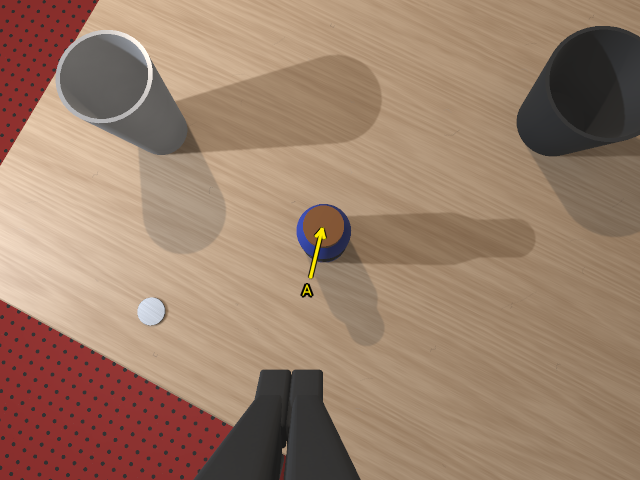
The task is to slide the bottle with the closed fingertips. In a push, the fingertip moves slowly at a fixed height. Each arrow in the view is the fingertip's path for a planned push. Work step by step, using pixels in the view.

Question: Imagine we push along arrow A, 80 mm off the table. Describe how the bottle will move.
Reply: Center of mass: (324, 234)
Path: (310, 277) to (322, 229)
The push is 80 mm up, and the edge of the base is 20 mm past the center of mass.
Tipping takes table friction over about 0.2, and most tables have more.
Answer: It starts to tip over.
